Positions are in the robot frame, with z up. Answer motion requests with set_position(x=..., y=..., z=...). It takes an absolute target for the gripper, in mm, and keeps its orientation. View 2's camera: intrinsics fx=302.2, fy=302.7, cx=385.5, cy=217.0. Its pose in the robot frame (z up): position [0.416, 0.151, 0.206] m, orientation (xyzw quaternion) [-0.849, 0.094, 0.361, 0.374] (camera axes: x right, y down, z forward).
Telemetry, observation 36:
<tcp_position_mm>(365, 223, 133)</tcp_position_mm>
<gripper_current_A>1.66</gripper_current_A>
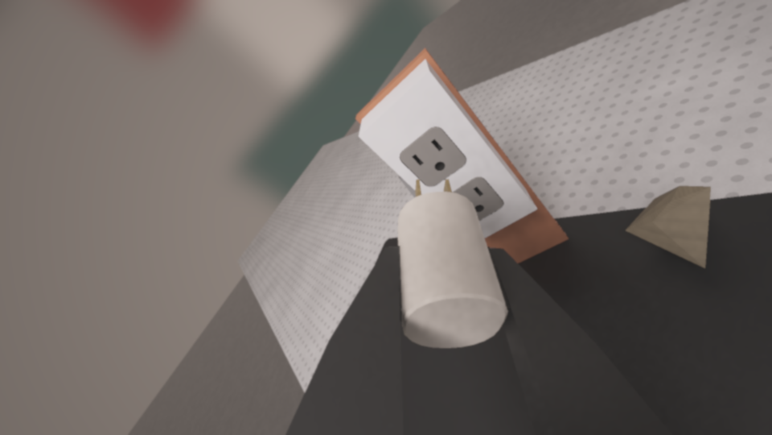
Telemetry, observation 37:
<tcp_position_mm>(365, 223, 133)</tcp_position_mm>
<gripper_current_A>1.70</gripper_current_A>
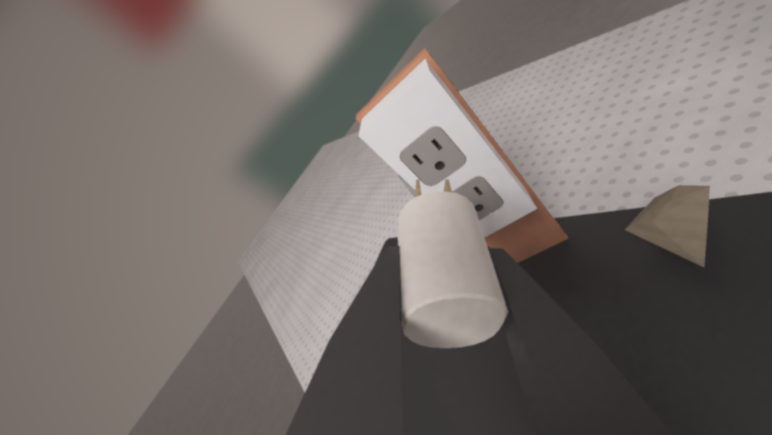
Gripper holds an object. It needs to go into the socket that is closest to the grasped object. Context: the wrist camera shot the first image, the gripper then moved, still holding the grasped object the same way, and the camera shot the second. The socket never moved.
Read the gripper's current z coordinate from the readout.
133 mm
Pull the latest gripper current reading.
1.70 A
